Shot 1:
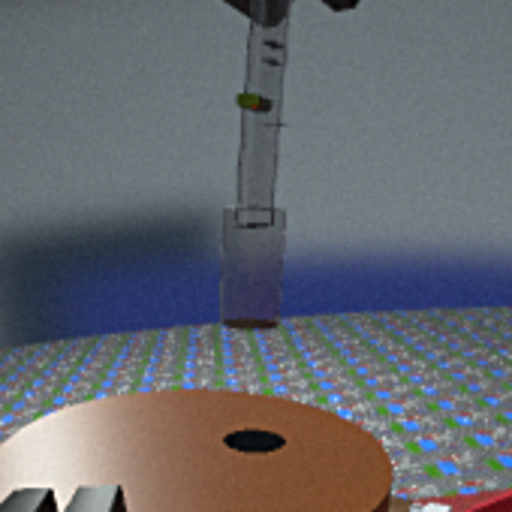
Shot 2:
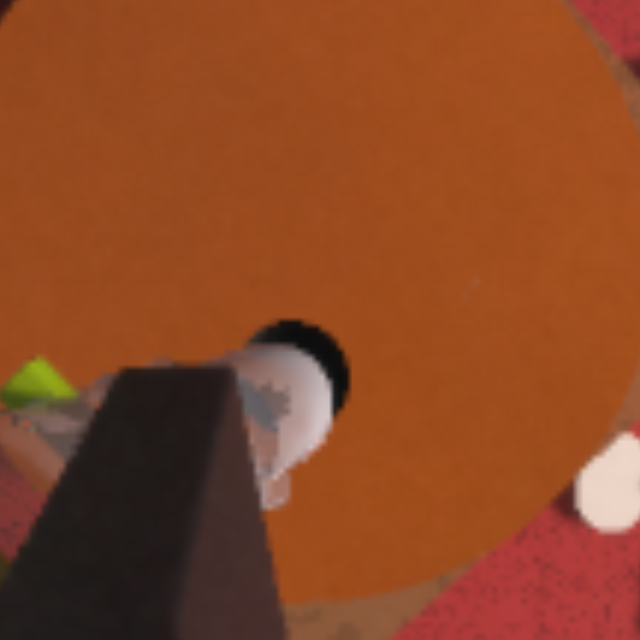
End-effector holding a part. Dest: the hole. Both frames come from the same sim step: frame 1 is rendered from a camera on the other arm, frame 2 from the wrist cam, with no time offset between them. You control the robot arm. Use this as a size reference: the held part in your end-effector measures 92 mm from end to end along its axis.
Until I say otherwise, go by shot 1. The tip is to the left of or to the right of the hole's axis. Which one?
Left
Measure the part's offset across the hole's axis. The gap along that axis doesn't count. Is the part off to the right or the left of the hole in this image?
The left
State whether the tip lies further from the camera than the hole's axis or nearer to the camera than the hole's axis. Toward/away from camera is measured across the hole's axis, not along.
Further
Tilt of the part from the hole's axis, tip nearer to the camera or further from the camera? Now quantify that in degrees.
0°
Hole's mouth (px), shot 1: [254, 440]
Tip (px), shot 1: [249, 324]
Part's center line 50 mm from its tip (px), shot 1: [268, 39]
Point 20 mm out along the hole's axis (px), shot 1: [258, 334]
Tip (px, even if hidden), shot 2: [272, 403]
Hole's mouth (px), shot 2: [292, 378]
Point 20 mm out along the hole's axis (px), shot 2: [239, 404]
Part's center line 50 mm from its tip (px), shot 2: [52, 518]
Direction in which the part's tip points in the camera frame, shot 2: [-0.02, -0.10, 1.00]
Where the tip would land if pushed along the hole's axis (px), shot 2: [323, 376]
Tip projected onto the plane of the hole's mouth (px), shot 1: [245, 435]
